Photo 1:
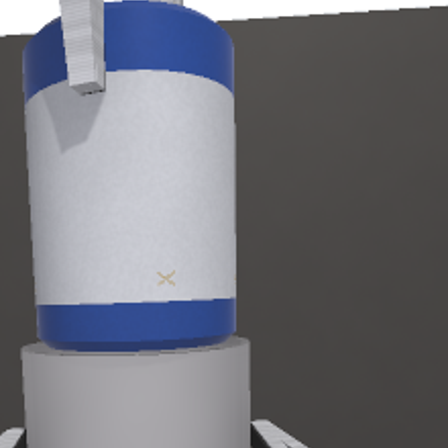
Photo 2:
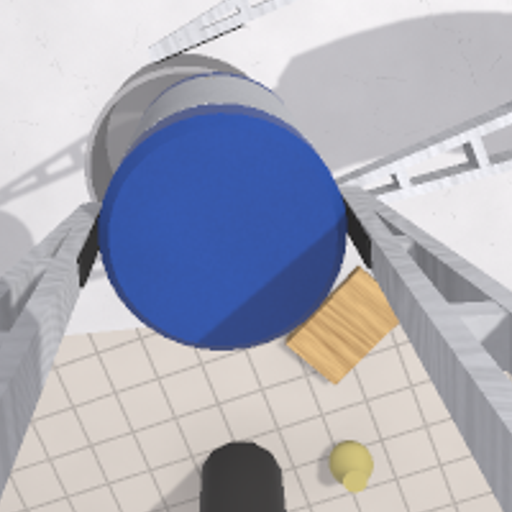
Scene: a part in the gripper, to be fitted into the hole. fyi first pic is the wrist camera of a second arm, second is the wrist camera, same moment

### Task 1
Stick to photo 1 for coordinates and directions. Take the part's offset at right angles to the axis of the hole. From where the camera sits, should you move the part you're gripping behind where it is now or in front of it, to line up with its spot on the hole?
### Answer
Behind
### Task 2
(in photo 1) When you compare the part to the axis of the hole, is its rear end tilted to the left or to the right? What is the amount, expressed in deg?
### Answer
0°
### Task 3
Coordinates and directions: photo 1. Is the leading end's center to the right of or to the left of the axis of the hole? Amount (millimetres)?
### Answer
0.5 mm right
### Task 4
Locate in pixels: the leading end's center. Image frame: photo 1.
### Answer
[136, 342]
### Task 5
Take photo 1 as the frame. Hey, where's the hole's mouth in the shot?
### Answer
[134, 342]
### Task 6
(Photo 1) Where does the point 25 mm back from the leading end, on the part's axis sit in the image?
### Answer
[132, 221]
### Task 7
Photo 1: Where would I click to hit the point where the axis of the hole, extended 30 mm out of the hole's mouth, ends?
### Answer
[130, 207]
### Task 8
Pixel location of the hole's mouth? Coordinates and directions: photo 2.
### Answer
[186, 168]
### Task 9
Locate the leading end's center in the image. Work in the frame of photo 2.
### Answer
[217, 154]
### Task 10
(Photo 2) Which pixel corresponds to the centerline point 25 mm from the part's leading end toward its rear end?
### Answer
[219, 182]
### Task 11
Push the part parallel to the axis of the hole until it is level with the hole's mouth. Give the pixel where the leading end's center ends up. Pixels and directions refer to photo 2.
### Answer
[217, 153]
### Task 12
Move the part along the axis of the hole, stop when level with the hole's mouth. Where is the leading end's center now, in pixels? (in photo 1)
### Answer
[136, 346]
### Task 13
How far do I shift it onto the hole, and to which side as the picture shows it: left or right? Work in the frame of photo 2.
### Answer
7.6 mm to the left
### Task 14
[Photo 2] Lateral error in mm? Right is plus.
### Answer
7.6 mm
